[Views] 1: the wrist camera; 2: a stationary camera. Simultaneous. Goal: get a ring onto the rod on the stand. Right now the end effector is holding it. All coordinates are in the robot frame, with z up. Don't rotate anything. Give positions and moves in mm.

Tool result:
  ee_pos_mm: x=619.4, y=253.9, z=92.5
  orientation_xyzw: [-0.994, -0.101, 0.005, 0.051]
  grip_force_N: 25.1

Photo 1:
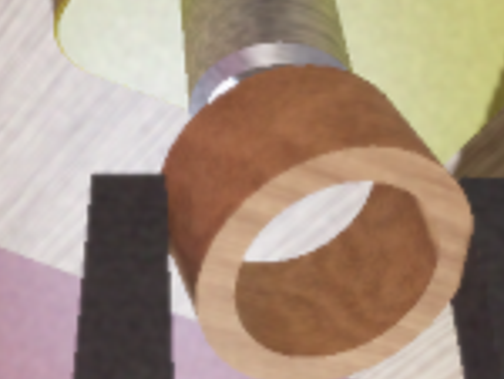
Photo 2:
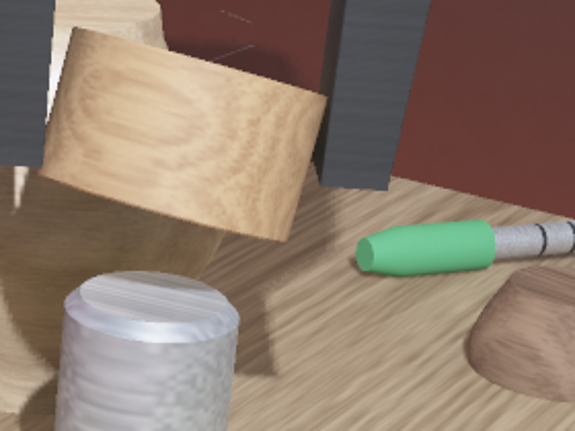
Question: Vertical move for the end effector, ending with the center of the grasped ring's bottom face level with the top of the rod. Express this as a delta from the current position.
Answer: x=0.0, y=0.0, z=-12.6
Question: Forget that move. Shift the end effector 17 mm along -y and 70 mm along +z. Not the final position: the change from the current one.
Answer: x=0.0, y=-17.0, z=70.0
